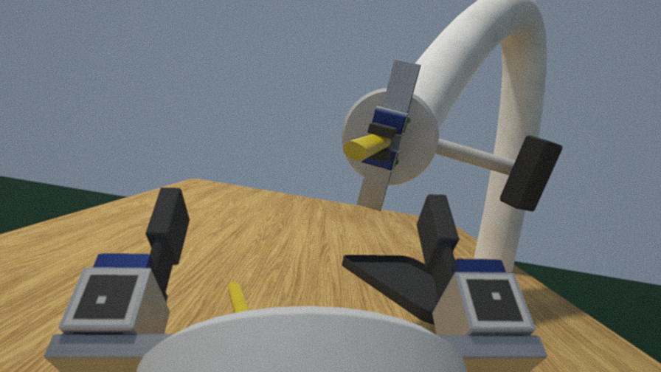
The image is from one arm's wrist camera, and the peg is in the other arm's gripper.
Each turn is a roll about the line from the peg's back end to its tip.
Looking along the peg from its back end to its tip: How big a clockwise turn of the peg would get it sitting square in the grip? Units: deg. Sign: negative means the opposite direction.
12

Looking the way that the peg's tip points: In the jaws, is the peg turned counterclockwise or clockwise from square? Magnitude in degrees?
12° counterclockwise

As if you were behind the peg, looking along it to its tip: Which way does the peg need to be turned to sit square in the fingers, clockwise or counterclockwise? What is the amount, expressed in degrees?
12° clockwise

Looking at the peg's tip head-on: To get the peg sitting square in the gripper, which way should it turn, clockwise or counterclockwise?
counterclockwise
